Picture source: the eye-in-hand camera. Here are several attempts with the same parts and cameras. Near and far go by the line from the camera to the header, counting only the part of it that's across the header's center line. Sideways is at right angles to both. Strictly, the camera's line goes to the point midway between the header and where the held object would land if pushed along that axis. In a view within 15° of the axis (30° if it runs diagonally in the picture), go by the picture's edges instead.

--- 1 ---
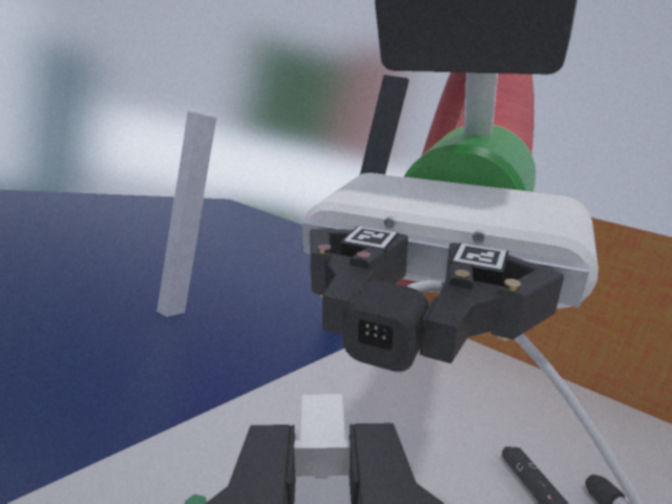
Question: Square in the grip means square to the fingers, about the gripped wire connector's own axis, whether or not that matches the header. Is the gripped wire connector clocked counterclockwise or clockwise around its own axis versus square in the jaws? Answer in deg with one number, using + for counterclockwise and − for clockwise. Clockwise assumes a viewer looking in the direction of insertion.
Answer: 0.0
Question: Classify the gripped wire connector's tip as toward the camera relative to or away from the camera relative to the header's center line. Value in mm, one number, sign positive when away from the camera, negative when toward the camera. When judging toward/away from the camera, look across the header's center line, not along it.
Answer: +6.2
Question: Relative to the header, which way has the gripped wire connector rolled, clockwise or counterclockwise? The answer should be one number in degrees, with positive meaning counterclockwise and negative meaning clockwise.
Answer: 0.0
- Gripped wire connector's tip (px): (321, 406)
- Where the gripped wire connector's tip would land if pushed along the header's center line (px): (361, 346)

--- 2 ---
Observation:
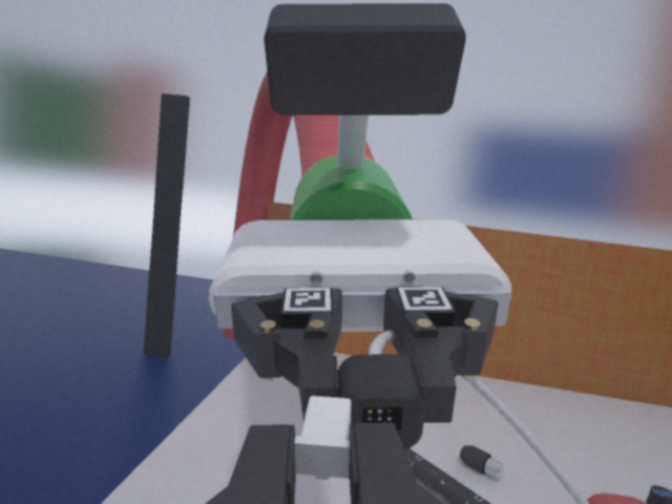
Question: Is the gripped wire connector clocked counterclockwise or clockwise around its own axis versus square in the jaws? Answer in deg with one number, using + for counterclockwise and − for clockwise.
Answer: -0.3
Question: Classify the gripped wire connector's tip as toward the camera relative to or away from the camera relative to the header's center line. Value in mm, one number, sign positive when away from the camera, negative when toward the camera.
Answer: -6.7
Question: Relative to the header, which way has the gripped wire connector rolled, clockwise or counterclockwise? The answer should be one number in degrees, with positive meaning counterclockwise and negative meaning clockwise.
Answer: 0.0
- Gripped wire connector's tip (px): (330, 410)
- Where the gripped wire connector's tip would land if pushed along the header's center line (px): (330, 403)

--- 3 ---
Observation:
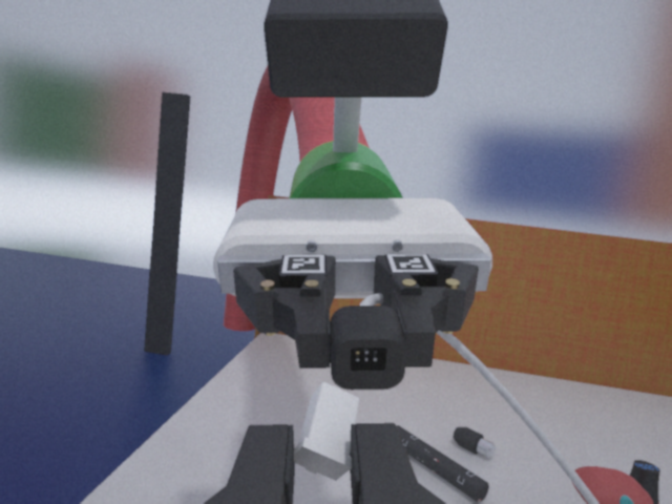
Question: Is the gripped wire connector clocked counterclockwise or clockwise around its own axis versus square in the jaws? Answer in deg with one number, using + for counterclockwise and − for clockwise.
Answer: -24.3
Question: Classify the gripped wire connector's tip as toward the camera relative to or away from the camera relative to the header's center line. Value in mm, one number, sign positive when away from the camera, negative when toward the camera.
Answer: -6.1
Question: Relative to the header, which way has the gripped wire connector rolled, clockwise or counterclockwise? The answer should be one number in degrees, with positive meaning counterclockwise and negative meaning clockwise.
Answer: -26.1
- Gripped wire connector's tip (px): (335, 396)
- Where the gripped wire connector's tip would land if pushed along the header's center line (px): (333, 344)
